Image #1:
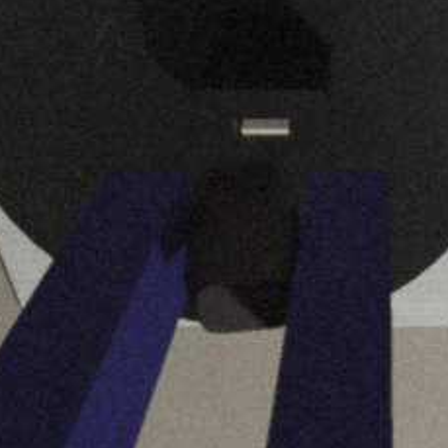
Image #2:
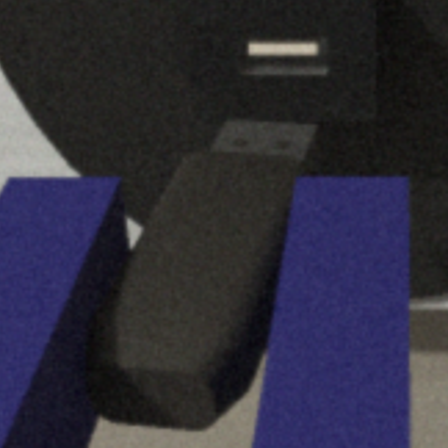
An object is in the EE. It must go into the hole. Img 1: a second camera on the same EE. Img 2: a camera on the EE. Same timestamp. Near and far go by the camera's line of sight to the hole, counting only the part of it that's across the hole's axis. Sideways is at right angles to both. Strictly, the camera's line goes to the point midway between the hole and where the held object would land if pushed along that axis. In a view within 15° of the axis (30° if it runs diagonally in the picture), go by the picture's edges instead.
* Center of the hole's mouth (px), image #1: (264, 130)
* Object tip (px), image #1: (245, 165)
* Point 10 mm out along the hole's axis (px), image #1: (258, 157)
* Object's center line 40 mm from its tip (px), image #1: (245, 270)
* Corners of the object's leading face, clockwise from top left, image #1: (211, 156), (277, 151), (279, 174), (214, 178)
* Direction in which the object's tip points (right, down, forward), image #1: [-0.15, -0.46, 0.88]
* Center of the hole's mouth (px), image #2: (282, 56)
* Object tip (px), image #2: (273, 136)
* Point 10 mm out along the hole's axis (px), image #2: (275, 73)
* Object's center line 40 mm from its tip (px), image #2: (181, 333)
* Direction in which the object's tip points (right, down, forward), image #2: [0.15, -0.59, 0.79]
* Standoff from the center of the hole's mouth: 20.6 mm
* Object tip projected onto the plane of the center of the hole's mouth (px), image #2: (288, 94)
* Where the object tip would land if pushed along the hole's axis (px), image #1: (258, 106)
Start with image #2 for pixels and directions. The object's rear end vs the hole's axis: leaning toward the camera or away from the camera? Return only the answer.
Away
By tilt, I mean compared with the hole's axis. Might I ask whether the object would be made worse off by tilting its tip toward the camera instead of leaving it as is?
Yes
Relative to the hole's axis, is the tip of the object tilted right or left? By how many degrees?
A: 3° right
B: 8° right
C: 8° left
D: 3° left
A
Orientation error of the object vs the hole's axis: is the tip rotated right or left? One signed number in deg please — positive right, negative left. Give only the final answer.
3
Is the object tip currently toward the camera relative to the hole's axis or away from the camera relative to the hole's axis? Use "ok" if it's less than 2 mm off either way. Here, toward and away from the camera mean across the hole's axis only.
Away
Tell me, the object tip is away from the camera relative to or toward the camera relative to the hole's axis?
Away
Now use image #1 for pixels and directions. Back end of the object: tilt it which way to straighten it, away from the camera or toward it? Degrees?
Away from the camera, 15°
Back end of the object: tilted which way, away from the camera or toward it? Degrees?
Toward the camera, 15°
